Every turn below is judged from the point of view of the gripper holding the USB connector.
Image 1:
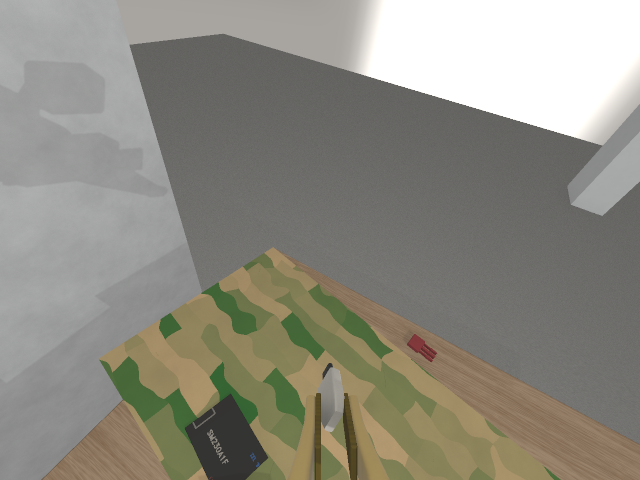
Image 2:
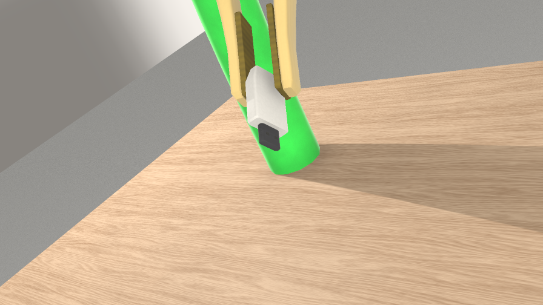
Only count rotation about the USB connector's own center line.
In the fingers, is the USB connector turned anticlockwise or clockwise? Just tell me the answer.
clockwise
